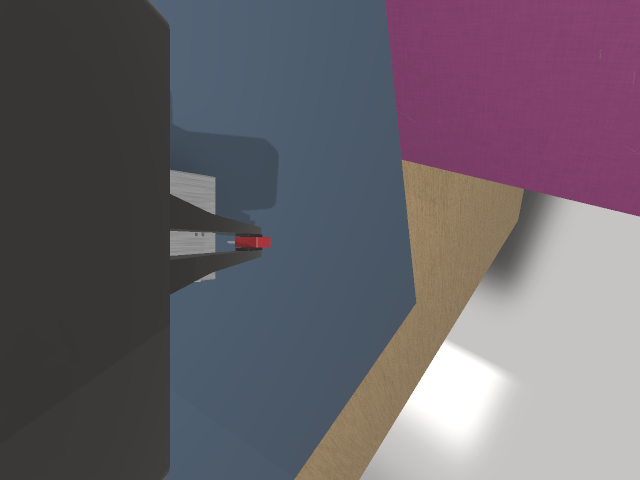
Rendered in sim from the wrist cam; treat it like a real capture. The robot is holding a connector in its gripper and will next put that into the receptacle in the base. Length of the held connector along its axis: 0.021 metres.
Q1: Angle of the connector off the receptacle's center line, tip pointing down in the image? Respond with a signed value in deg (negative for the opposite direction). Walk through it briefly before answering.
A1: Tip at (231, 242)
20 mm back along its center line: (261, 242)
If it were straight, that would be at (261, 242)
The difference has a component of 0.0 px up in the image
At about 2.36 px/mm, that's 0.0 / 2.36 = 0.0 mm
Its back end leans asin(0.0 / 20) = 0° that way
=> 0

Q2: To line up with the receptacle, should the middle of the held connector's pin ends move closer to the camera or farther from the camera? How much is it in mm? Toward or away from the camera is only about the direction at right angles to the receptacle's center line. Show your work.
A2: Tip at (231, 242), receptacle at (199, 234)
Gap along the axis ≈ 17.1 mm
Pushed straight in, it lands at (208, 241)
Its miss has a component of 8.7 px farther from the camera
Scale that way ≈ 1.79 px/mm
Offset = 8.7 / 1.79 = 4.9 mm
=> 4.9 mm closer

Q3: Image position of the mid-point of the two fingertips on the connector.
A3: (256, 242)

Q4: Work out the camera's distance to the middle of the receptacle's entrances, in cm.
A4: 18.3 cm

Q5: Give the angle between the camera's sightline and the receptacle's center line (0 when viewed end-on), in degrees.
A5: 34

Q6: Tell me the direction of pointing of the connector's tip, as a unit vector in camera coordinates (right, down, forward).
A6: [-0.79, 0.00, 0.61]

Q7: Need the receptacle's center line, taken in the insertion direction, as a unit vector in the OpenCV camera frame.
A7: [-0.79, 0.00, 0.61]

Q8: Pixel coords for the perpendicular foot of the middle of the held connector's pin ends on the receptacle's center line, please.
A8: (222, 234)
